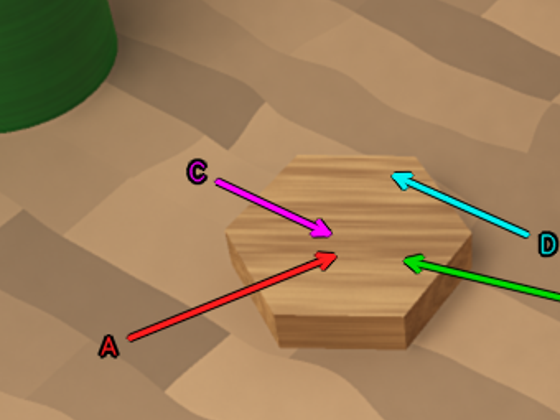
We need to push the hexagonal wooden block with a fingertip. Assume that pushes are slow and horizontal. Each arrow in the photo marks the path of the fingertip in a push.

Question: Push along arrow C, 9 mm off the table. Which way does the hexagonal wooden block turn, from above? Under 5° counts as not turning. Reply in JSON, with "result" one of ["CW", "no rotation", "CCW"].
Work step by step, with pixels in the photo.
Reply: The push goes from [217, 181] to [327, 233].
In the photo, it goes mostly right.
The center of mass is at [349, 248].
The push's line passes through the center of mass.
Pushing right, through the center of mass, slides it with almost no turn.
Answer: {"result": "no rotation"}
